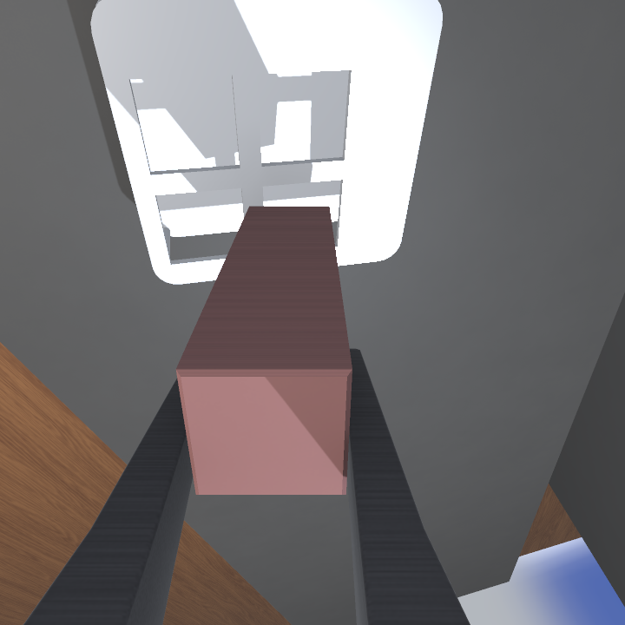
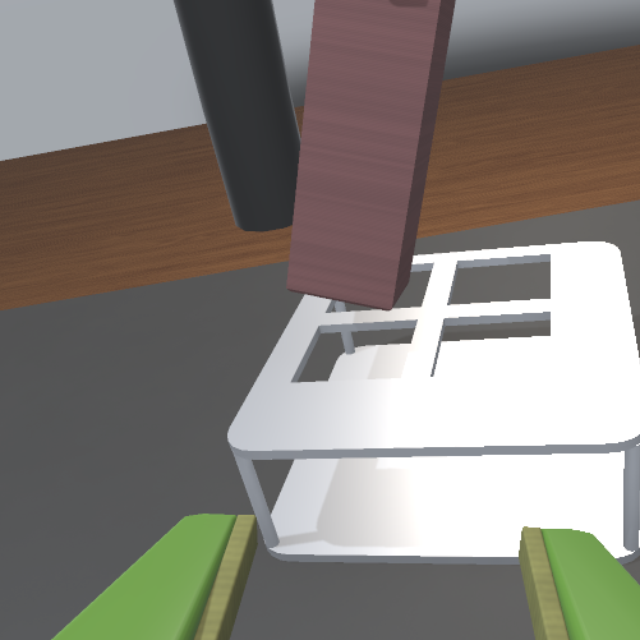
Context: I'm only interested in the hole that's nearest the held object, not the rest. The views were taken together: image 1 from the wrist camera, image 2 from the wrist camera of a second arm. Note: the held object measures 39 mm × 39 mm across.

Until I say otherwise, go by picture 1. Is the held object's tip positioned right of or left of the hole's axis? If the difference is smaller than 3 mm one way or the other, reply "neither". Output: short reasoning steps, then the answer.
Tip at [290, 243], hole at [302, 218]
Gap along the axis ≈ 21.0 mm
Pushed straight in, it lands at [283, 221]
Its miss has a component of 19.7 px left
Scale that way ≈ 1.85 px/mm
Offset = 19.7 / 1.85 = 10.6 mm
Answer: Left

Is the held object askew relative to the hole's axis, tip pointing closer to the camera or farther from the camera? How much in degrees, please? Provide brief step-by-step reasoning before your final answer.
Tip at [290, 243]
50 mm back along its center line: [285, 283]
If it were straight, that would be at [311, 309]
The difference has a component of 28.4 px closer to the camera
At about 1.75 px/mm, that's 28.4 / 1.75 = 16.2 mm
Its tail end leans asin(16.2 / 50) = 19° that way, so its tip points farther from the camera
Answer: Farther, 19°

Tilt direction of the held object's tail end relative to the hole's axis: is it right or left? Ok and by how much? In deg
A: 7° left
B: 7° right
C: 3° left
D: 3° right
A
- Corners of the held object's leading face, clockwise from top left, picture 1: [252, 207], [326, 207], [325, 277], [256, 277]
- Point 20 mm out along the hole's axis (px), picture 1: [310, 239]
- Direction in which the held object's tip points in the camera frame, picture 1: [0.00, -0.46, 0.89]
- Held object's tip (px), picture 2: [350, 288]
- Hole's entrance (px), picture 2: [356, 349]
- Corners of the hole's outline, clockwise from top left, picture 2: [318, 325], [417, 319], [401, 377], [290, 382]
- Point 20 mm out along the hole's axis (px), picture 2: [346, 303]
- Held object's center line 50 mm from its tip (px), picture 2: [368, 153]
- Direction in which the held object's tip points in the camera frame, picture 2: [-0.15, 0.91, 0.39]
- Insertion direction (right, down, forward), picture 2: [0.16, 0.83, 0.54]
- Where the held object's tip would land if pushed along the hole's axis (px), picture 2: [360, 335]
